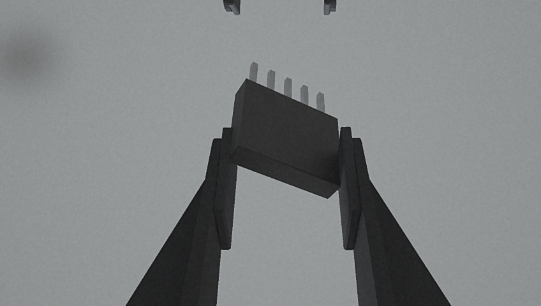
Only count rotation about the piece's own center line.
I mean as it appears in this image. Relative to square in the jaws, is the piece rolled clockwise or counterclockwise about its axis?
clockwise
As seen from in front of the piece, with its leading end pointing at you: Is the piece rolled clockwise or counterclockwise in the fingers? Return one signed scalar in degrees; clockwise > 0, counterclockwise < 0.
-30
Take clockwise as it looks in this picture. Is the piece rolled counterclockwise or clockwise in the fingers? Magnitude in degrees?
clockwise, 30°
